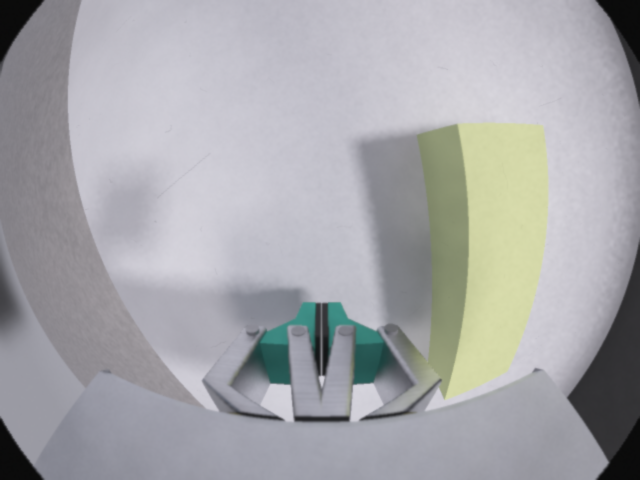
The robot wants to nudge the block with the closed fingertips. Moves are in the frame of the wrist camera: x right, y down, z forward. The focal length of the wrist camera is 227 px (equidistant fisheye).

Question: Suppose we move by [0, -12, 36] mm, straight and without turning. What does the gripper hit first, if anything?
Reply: The table
